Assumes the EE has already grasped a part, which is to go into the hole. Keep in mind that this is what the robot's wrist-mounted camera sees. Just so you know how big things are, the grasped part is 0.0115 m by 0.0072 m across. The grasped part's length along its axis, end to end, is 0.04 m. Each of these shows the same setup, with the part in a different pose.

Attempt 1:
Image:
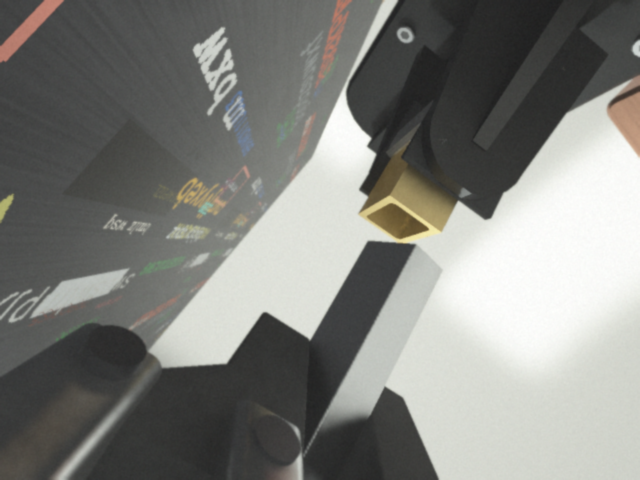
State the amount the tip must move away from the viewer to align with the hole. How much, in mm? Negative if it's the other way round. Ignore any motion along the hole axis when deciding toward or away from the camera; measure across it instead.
+10.4
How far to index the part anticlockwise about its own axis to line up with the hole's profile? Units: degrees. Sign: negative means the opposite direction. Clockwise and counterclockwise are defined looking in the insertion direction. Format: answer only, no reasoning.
+19.0
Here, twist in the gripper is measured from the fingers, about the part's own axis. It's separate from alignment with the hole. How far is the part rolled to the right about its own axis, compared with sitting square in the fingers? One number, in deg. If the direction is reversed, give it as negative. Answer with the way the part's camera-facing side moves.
+19.0
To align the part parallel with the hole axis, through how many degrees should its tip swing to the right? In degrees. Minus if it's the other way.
+0.1
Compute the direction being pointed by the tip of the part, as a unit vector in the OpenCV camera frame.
[0.51, -0.82, 0.26]

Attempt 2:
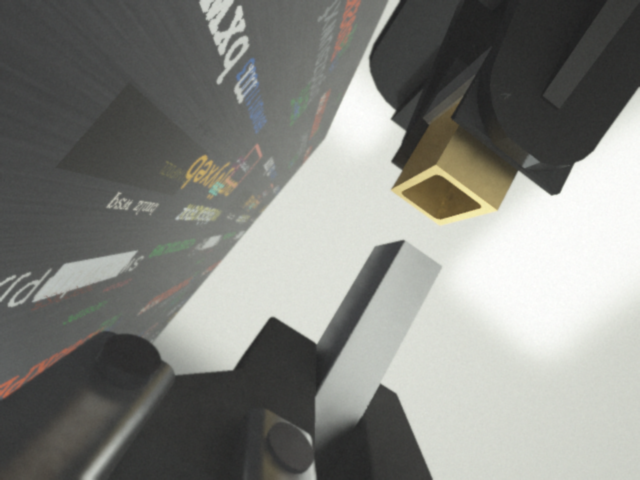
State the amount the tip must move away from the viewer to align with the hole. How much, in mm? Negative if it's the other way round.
0.0
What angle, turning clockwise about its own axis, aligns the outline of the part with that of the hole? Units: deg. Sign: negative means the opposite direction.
0.0
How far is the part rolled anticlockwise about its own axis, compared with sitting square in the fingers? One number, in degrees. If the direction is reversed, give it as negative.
0.0
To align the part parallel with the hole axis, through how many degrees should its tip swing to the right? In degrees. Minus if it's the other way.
0.0
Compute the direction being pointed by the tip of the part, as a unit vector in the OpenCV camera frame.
[0.52, -0.83, 0.21]

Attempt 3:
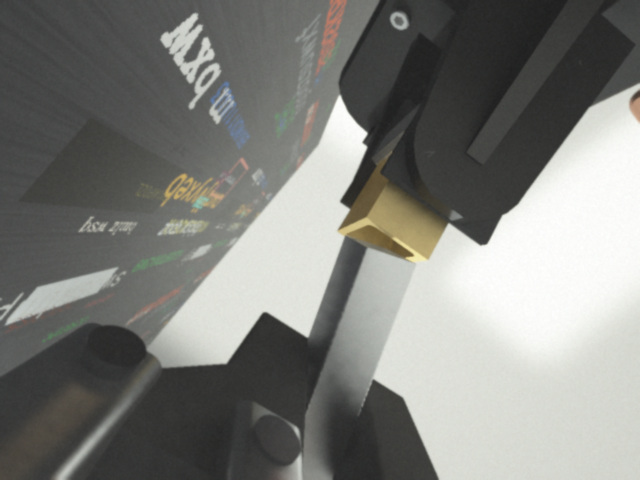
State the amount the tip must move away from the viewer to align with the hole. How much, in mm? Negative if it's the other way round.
+10.4
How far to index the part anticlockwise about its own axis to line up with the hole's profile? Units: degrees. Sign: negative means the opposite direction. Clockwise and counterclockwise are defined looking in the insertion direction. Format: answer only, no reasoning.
+2.4
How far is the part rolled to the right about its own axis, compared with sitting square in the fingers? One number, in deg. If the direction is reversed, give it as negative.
+4.5
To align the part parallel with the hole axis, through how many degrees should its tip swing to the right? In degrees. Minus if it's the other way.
+10.0
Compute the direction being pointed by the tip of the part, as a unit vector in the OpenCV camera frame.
[0.33, -0.94, -0.08]

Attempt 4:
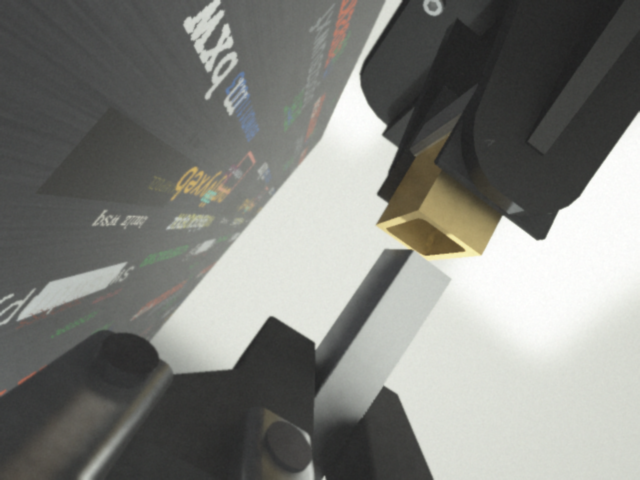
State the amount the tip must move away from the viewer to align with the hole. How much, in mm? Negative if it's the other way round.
+2.1
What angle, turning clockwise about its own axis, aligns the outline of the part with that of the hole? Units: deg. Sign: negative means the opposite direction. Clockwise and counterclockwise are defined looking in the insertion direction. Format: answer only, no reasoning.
+0.6
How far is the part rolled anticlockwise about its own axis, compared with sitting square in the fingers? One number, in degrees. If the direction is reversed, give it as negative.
+0.1
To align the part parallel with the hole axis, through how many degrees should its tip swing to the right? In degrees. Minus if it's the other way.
-4.2
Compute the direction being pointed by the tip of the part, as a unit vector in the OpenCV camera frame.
[0.57, -0.81, 0.12]
